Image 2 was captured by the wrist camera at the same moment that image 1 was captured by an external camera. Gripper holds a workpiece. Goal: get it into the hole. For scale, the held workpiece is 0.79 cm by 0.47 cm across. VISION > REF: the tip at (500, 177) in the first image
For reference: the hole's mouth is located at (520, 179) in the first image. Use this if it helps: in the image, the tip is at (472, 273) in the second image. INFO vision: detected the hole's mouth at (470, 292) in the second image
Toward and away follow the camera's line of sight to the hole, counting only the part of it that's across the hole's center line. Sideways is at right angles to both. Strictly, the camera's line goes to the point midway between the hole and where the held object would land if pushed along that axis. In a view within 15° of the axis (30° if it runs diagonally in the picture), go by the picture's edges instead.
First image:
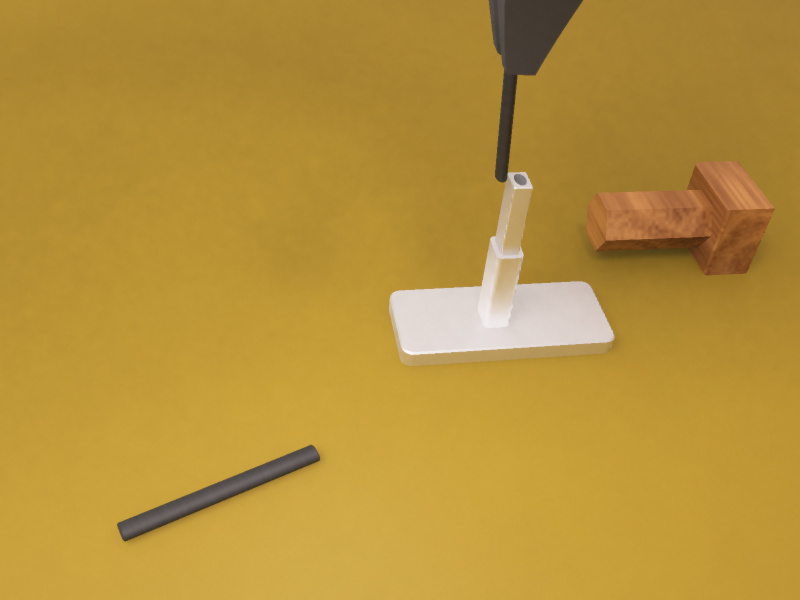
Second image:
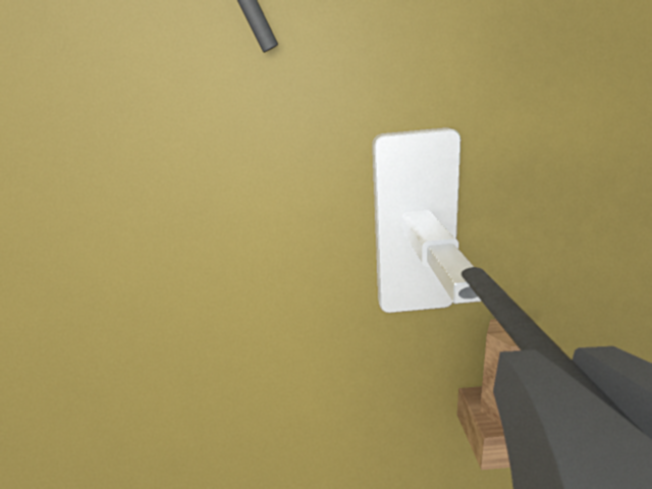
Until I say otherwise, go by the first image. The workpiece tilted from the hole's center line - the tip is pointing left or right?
right
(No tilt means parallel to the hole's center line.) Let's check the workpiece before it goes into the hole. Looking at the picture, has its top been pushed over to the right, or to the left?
Left
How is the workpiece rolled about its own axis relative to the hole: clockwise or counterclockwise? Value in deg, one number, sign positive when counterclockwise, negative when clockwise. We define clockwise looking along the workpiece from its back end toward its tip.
-3
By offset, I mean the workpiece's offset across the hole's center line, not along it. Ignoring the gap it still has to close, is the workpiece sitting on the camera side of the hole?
Yes
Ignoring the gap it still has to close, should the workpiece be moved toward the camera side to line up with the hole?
No
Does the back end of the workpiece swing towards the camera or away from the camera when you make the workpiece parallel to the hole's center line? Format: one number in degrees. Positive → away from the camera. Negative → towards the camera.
+5
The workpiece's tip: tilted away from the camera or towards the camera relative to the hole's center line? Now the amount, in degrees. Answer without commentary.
away, 5 deg
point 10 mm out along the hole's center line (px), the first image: (524, 158)
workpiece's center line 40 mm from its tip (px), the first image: (509, 88)
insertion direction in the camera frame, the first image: [-0.08, 0.74, 0.67]
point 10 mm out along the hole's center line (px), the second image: (482, 308)
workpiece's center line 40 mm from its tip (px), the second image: (528, 335)
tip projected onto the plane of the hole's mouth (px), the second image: (470, 270)
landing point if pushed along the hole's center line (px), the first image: (500, 180)
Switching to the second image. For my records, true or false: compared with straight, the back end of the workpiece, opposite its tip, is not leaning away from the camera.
True
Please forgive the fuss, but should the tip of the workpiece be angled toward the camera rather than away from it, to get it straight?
Yes
